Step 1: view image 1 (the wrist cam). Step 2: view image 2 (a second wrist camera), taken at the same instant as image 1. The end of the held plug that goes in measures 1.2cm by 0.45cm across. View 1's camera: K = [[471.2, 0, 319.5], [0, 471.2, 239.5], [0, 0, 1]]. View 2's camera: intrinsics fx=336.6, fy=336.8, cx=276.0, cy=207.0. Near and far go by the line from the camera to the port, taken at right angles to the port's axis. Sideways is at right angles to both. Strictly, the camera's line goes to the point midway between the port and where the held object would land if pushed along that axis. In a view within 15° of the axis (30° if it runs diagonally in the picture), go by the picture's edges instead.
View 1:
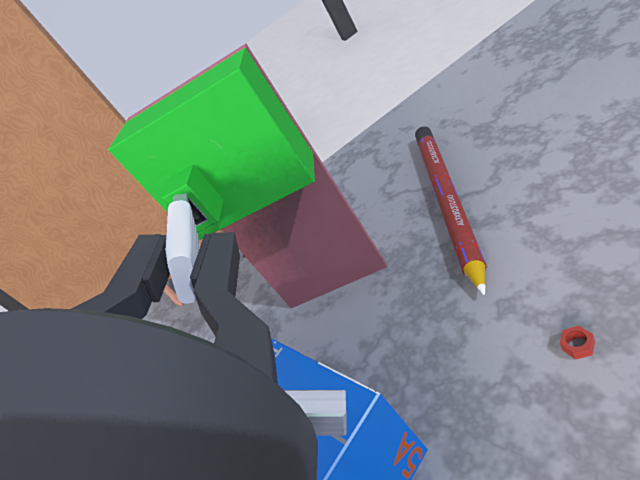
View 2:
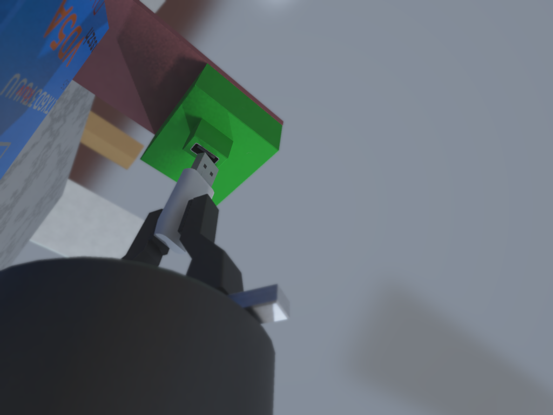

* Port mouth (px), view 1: [190, 210]
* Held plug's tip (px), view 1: [184, 209]
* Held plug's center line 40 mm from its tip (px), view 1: [184, 271]
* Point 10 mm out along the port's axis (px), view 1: [185, 226]
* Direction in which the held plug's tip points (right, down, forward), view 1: [-0.24, -0.49, 0.84]
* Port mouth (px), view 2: [204, 154]
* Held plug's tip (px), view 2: [208, 161]
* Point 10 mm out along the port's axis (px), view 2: [199, 167]
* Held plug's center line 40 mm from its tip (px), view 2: [174, 234]
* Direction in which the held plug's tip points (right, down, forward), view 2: [0.23, -0.81, 0.54]
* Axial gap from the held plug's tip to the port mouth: 3.0 mm
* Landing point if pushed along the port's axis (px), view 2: [210, 157]
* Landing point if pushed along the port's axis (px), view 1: [185, 204]
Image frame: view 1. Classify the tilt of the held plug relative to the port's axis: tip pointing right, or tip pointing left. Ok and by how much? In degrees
Left, 8 degrees
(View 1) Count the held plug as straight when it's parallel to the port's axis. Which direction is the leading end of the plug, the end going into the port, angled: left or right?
left
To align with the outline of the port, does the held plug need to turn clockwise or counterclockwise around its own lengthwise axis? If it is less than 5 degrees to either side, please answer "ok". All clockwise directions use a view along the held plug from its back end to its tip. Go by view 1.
Counterclockwise
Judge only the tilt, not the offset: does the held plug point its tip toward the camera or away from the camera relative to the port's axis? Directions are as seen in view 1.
Away
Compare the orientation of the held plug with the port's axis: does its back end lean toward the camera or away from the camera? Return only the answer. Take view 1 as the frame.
Toward
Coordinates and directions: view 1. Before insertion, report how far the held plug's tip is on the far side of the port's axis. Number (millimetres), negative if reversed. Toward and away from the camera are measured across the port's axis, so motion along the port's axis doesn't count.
-1.8
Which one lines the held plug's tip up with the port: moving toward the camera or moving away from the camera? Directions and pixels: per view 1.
Away
